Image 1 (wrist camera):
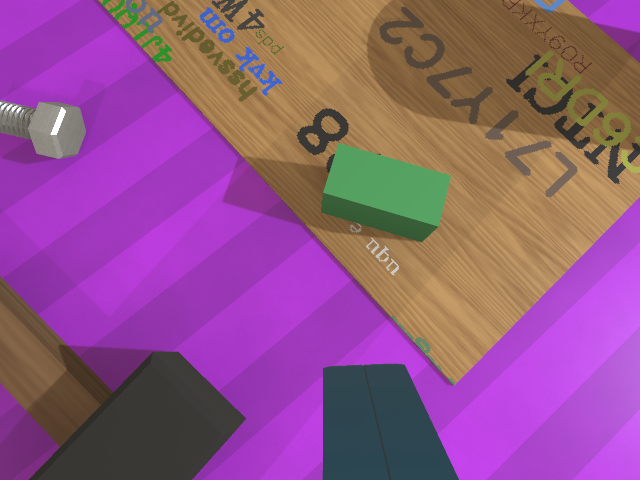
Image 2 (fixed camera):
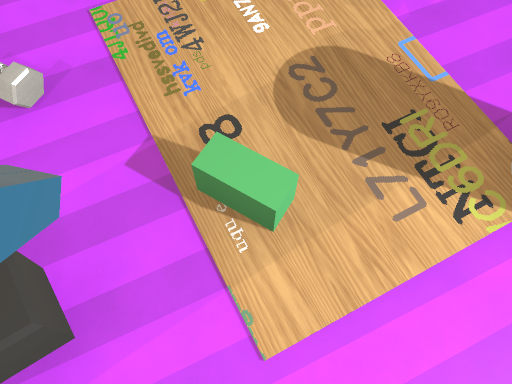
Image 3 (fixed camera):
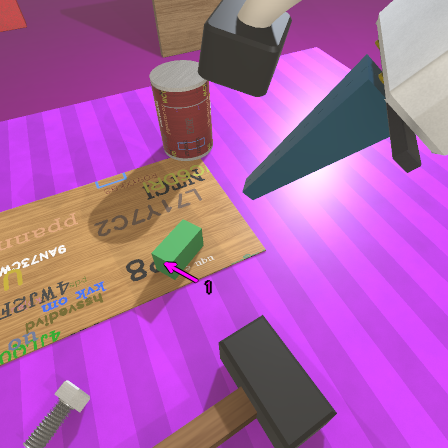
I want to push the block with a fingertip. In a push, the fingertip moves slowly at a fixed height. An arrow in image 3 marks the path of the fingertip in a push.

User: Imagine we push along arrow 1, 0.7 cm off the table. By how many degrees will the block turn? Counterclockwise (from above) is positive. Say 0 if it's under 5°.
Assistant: -35
